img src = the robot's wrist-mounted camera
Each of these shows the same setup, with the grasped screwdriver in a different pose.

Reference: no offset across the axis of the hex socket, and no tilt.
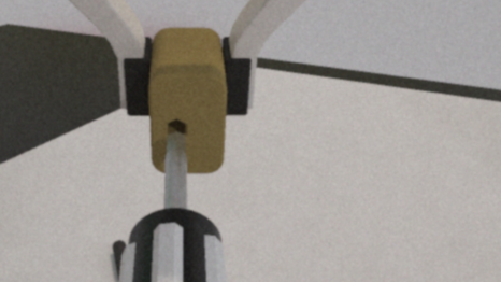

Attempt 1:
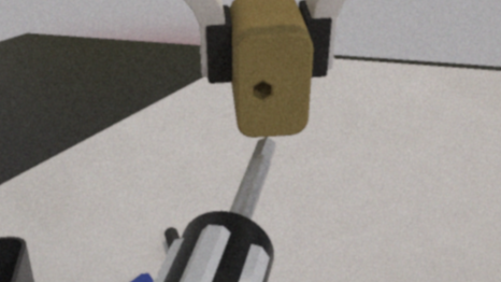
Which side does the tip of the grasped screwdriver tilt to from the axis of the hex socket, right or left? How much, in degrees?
Right, 16°
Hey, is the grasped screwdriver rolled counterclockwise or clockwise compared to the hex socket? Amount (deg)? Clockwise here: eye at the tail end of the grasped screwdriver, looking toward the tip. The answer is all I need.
Clockwise, 5°
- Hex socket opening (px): (262, 91)

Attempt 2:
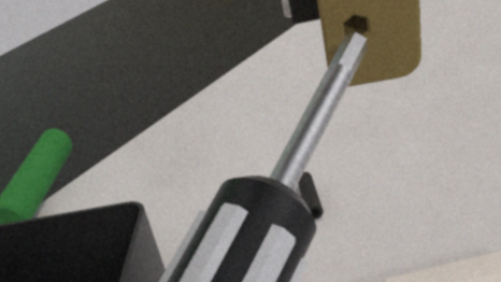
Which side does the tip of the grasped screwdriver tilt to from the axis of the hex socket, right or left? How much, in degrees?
Right, 25°
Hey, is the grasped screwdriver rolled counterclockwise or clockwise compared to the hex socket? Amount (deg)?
Clockwise, 4°
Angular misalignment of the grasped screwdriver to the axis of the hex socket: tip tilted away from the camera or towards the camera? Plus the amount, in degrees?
Towards, 13°
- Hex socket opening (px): (355, 28)

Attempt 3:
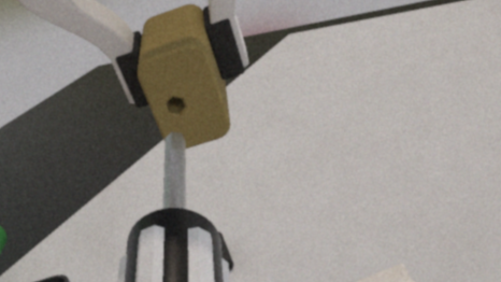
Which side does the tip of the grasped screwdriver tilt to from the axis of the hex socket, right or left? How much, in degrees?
0°
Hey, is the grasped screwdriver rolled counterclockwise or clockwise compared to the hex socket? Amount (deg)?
0°
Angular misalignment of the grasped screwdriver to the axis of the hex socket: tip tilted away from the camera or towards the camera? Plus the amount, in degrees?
0°
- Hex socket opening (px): (175, 106)

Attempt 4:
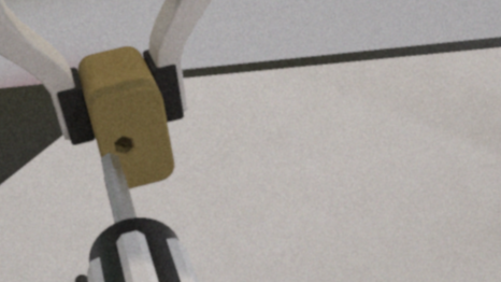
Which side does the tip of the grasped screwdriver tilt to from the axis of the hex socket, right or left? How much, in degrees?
0°
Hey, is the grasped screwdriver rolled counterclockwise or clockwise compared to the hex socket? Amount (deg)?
Clockwise, 7°
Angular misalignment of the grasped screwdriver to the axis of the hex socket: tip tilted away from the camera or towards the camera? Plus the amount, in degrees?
Away, 1°
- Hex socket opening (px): (123, 146)

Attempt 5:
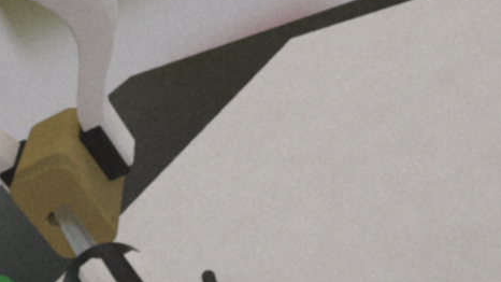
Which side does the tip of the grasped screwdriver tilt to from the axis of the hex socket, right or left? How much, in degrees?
Left, 16°
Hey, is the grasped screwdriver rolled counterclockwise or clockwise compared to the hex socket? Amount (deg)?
Clockwise, 5°
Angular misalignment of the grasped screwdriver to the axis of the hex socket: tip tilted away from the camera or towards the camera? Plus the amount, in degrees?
Away, 20°
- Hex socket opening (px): (56, 220)
